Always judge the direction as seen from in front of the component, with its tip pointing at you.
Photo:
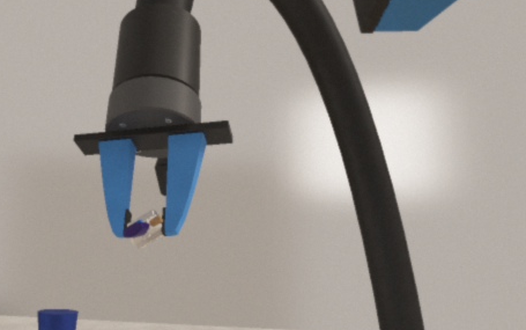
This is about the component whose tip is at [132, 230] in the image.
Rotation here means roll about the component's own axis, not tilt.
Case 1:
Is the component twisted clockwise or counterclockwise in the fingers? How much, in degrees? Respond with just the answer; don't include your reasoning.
Counterclockwise, 27°
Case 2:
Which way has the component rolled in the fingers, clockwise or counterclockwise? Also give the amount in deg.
Counterclockwise, 27°
